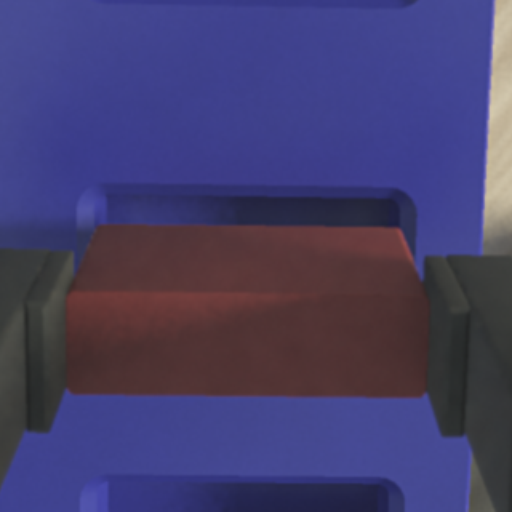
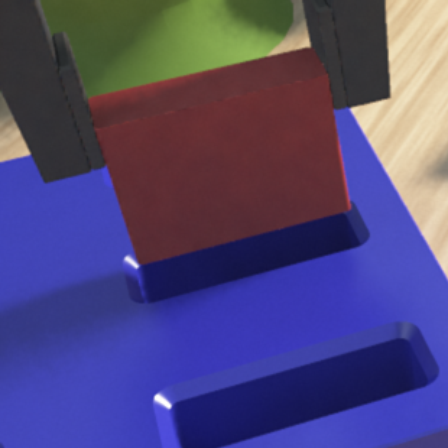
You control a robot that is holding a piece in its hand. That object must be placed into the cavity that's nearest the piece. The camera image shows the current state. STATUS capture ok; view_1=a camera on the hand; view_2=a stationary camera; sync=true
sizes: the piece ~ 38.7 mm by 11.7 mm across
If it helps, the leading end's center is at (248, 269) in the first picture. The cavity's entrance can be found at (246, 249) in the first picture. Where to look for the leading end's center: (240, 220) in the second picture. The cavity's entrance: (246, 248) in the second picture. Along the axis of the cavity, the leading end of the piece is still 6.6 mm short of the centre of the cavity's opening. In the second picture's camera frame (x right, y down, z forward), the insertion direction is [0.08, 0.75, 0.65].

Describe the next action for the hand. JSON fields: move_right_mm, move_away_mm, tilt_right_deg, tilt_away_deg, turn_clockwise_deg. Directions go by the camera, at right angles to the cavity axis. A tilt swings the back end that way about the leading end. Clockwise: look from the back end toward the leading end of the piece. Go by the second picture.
{"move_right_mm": -0.3, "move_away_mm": 0.7, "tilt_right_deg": 0, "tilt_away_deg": 0, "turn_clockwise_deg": 0}
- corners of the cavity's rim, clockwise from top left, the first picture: (91, 197), (402, 202), (398, 301), (92, 297)
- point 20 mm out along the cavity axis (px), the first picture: (246, 298)
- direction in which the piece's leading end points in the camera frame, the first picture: [-0.02, -0.20, 0.98]
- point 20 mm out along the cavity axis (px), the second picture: (223, 155)
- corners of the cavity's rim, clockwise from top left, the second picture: (132, 257), (342, 202), (361, 239), (141, 298)
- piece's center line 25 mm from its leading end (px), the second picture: (210, 97)
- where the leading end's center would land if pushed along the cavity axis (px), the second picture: (248, 250)
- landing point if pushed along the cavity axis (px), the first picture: (248, 254)
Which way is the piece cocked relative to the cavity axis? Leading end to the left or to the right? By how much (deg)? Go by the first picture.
0 deg
